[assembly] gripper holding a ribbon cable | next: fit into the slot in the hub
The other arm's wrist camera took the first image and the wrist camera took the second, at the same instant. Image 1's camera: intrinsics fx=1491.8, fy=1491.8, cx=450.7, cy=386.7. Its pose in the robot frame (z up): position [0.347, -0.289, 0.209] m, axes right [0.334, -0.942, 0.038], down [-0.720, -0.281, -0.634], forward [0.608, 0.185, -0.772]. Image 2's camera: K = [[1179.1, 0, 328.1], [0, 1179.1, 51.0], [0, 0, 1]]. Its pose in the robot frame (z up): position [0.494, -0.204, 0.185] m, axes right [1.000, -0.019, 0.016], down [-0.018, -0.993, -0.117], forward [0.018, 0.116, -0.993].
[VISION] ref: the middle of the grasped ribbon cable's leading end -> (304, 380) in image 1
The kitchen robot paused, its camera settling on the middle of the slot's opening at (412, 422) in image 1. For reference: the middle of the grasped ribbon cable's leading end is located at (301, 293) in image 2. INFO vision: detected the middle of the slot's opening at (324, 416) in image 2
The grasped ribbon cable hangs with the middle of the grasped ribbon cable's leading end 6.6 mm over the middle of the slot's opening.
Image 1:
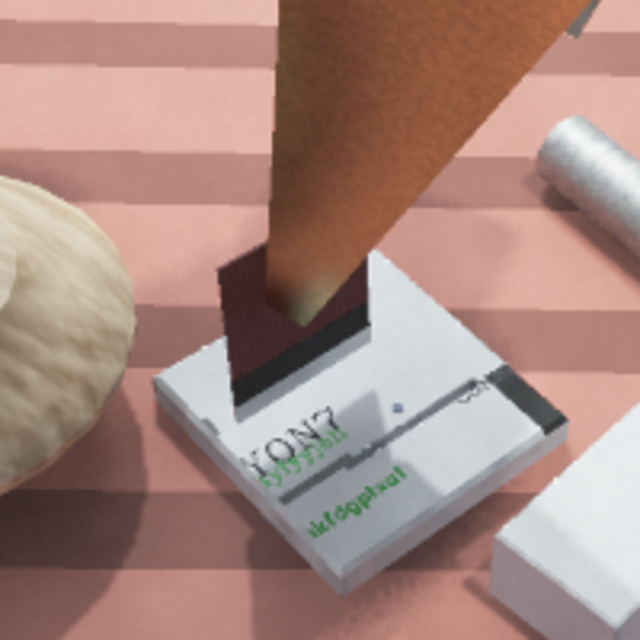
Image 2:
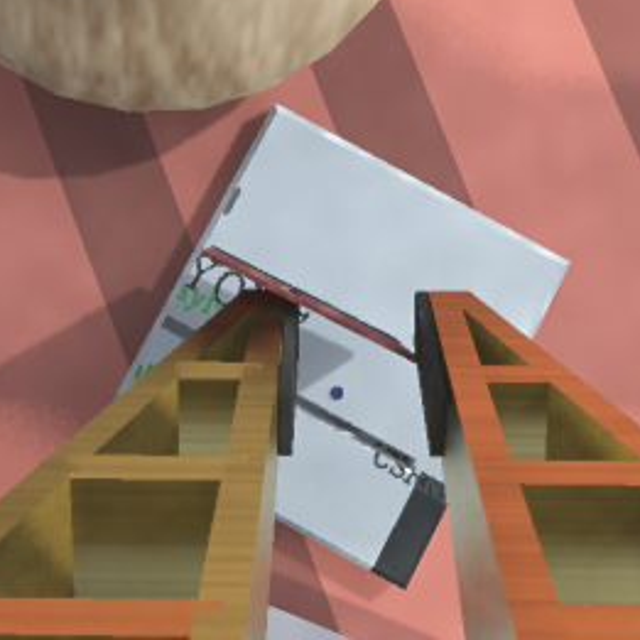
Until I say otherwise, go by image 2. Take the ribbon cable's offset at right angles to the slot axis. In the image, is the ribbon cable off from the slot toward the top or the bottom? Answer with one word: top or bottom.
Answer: top
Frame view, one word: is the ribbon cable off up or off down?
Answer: up
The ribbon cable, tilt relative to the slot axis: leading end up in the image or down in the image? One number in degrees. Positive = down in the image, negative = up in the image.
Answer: 1.9
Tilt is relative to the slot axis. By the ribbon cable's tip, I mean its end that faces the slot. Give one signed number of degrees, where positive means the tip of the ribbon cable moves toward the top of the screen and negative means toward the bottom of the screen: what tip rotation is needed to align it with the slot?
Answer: 1.9
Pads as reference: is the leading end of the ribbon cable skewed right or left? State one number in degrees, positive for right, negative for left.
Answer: -3.6
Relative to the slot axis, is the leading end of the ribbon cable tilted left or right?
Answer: left
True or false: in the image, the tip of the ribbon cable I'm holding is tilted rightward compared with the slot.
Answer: False
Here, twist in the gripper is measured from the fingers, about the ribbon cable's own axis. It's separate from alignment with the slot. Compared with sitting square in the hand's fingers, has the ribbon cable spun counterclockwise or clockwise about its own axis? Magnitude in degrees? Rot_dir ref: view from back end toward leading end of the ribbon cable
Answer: 25.9° clockwise
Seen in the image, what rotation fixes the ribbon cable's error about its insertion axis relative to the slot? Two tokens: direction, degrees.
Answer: clockwise 1.6
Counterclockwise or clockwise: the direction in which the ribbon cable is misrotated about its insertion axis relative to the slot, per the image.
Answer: counterclockwise
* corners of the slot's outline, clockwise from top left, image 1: (342, 463), (473, 378), (479, 383), (348, 469)
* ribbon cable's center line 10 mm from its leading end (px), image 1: (301, 339)
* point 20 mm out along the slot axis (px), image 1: (414, 346)
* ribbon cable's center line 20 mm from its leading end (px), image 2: (307, 301)
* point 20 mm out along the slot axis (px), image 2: (326, 446)
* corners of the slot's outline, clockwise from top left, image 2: (239, 363), (415, 460), (409, 470), (234, 373)
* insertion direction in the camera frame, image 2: [-0.02, 0.12, 0.99]
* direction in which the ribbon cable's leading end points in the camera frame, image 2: [-0.06, 0.15, 0.99]
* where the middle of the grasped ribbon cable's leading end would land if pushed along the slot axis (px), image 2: (301, 289)
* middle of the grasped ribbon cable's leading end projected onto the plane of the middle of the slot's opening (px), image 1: (306, 404)
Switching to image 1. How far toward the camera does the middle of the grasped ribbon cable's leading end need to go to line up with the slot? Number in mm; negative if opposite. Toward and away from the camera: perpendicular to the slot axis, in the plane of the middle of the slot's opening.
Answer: 4.3
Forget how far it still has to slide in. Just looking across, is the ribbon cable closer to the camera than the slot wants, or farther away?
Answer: farther away
